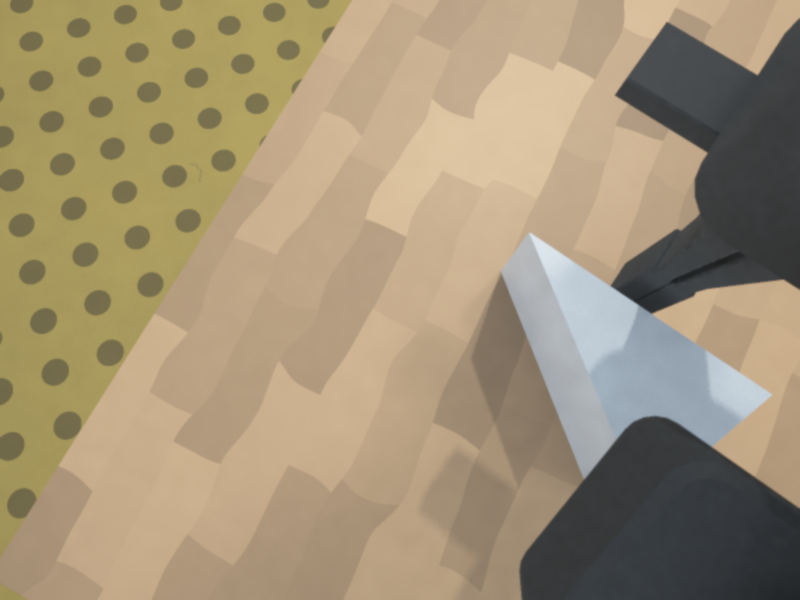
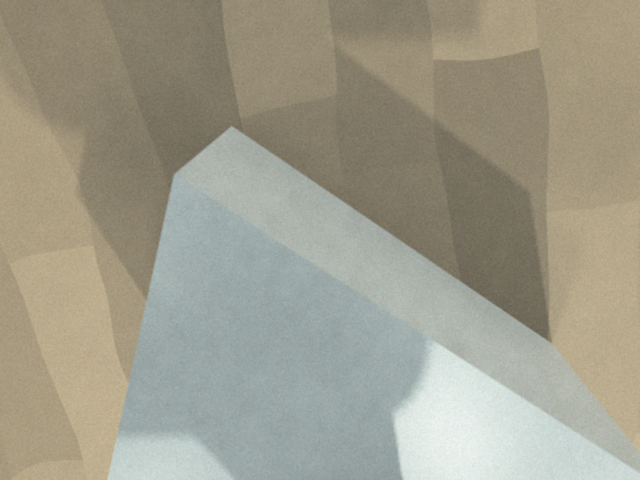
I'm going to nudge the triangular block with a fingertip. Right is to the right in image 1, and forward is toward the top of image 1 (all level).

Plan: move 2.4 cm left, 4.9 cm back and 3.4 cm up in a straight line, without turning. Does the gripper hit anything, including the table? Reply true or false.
true
